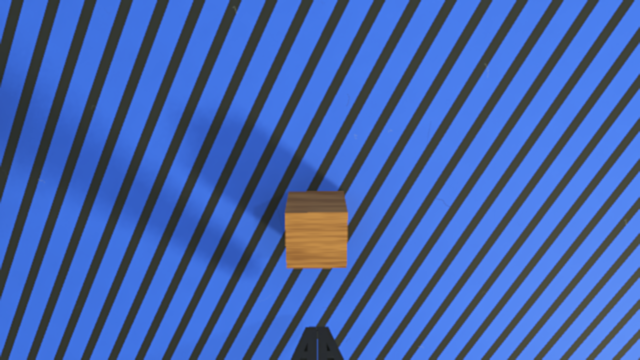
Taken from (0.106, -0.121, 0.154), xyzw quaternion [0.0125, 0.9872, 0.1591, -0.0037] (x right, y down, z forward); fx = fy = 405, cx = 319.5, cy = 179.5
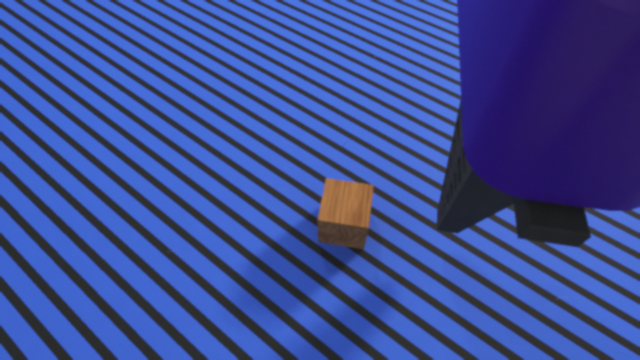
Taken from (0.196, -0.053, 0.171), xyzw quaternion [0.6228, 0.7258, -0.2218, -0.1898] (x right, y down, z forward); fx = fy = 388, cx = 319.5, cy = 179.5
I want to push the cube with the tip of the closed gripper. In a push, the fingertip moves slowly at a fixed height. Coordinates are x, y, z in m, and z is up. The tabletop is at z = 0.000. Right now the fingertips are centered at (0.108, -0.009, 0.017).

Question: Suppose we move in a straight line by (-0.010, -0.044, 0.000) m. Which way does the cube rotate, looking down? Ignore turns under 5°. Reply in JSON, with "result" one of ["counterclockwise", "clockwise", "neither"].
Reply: {"result": "counterclockwise"}

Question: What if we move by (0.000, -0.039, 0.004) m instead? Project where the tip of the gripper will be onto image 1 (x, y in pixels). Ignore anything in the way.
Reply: (314, 256)
